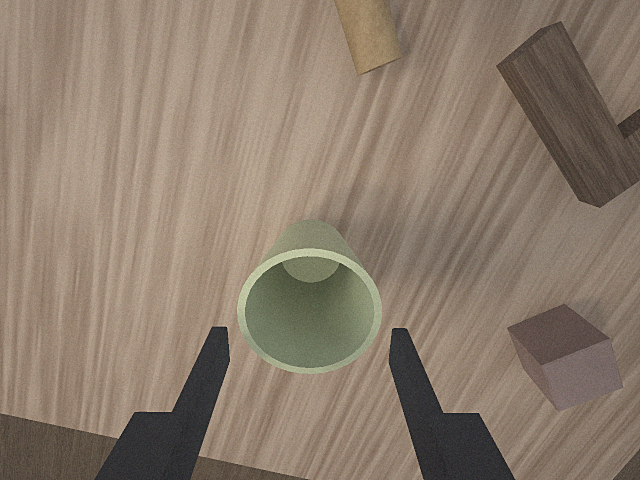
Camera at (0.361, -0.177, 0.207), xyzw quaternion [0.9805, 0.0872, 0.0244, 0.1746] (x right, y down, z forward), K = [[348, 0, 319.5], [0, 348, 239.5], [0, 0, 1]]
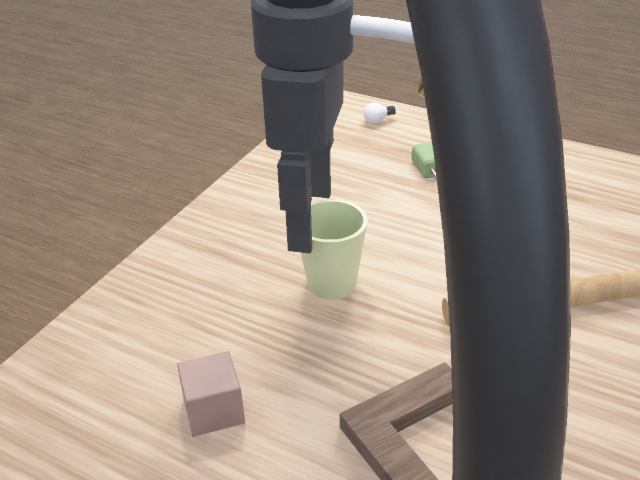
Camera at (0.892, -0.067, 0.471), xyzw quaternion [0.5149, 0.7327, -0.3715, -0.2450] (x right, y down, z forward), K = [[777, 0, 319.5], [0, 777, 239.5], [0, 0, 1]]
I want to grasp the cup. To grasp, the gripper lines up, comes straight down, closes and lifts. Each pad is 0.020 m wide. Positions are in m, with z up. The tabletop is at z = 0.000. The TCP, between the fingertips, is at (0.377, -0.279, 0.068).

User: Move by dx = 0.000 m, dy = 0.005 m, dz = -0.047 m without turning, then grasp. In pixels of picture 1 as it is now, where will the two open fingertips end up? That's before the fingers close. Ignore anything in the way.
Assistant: (249, 287) and (376, 288)

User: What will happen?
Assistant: It's held firmly, and lifts cleanly.
